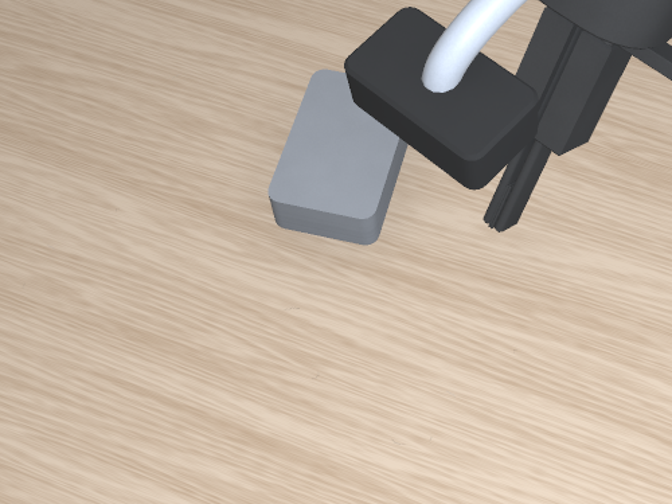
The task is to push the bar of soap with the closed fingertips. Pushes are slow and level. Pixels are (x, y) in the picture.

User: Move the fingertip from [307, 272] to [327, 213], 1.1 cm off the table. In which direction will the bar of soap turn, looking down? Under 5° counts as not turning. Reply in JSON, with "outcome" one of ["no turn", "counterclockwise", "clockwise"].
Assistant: {"outcome": "no turn"}

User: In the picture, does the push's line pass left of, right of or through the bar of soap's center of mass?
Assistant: Through it

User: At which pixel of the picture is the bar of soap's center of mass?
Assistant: [344, 155]

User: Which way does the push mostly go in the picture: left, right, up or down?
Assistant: up
